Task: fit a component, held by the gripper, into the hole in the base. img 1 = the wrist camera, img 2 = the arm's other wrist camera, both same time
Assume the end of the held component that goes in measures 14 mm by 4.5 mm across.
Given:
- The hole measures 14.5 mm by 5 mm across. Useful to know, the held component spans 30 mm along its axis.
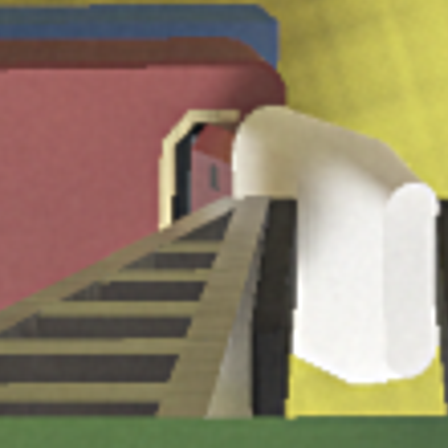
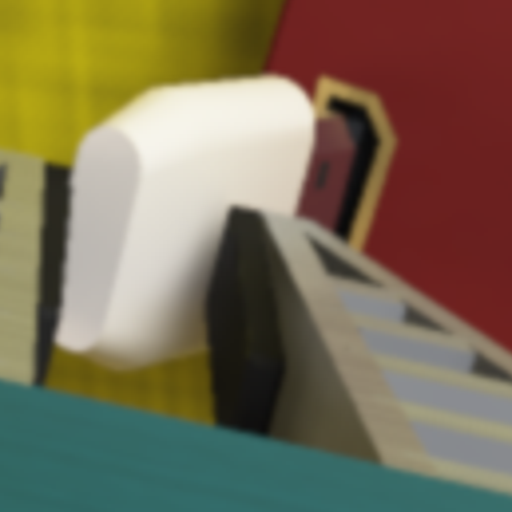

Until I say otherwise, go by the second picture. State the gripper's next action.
Swing the component's back end 20 degrees to the right and 5 degrees toward the bottom of the picture, pivoting on its tip. Twist it 3 degrees clockwise, as seen from its back end. Shift the component 0.9 mm to the right. Then guide it straight in.
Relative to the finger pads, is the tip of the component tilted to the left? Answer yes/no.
no
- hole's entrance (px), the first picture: (198, 198)
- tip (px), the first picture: (211, 196)
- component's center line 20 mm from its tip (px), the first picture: (337, 249)
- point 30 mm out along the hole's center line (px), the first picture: (272, 299)
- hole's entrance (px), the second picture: (333, 188)
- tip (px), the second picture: (316, 197)
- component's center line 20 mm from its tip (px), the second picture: (174, 223)
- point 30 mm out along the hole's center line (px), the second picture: (251, 280)
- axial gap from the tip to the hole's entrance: 1.9 mm
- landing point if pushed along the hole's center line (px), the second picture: (321, 192)
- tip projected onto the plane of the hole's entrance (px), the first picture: (207, 191)
